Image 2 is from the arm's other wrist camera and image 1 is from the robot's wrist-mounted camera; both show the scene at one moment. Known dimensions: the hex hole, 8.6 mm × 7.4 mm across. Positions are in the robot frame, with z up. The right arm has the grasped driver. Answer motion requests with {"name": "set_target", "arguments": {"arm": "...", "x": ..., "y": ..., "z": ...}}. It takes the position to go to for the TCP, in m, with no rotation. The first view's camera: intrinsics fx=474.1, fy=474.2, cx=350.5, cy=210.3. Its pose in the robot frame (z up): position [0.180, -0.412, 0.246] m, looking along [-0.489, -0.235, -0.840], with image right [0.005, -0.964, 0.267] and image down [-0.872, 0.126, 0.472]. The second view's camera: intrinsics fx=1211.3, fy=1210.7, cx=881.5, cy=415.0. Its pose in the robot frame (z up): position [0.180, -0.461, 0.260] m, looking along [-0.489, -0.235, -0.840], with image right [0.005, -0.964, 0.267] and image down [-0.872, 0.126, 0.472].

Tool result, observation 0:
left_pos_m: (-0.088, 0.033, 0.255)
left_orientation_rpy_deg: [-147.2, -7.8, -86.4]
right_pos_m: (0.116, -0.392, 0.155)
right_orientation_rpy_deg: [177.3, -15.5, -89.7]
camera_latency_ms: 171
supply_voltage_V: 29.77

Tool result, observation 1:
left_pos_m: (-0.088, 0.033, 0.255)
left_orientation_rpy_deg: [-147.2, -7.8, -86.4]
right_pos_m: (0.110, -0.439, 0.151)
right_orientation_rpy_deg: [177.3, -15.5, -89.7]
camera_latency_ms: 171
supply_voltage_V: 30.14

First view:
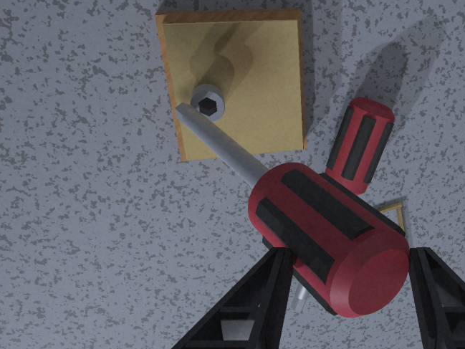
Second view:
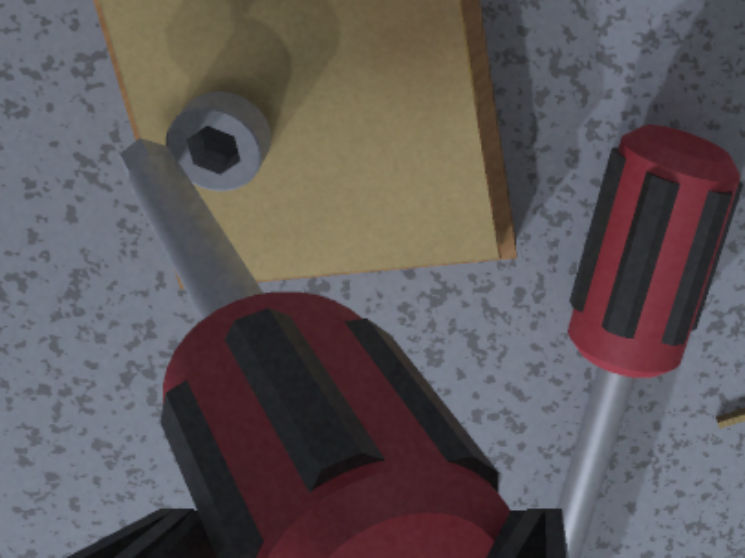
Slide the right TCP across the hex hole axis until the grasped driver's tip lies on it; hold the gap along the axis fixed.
{"name": "set_target", "arguments": {"arm": "right", "x": 0.111, "y": -0.449, "z": 0.151}}
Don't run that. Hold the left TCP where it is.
{"name": "set_target", "arguments": {"arm": "left", "x": -0.088, "y": 0.033, "z": 0.255}}
